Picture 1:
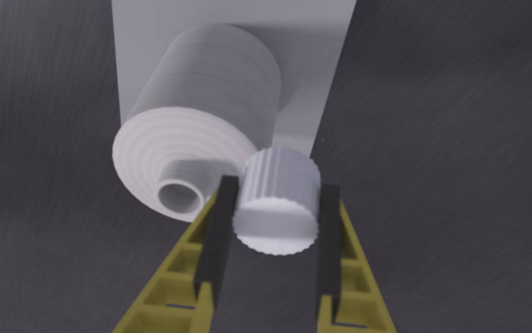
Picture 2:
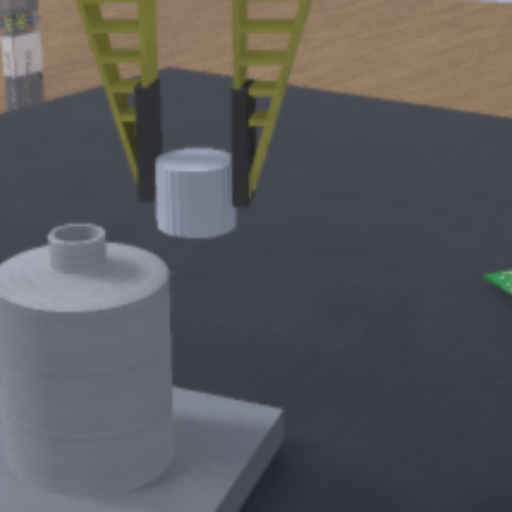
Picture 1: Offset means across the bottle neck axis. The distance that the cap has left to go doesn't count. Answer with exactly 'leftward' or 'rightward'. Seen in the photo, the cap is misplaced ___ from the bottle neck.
rightward
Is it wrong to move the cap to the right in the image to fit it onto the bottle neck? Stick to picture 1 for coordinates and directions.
Yes
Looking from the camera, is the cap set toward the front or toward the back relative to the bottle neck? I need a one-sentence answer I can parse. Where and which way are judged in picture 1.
It is set toward the front.
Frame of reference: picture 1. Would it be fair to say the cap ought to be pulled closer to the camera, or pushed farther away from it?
pushed
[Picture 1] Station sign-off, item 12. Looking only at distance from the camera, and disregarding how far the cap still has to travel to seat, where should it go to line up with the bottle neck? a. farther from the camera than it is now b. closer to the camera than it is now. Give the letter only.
a
